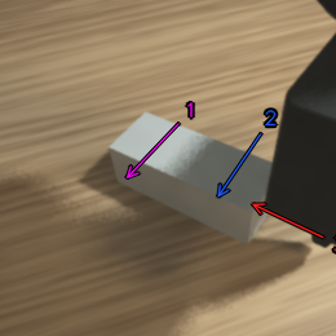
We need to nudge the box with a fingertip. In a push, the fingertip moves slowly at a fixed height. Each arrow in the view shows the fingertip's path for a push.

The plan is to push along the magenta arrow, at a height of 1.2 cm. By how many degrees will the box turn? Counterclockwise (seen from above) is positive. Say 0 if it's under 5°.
42
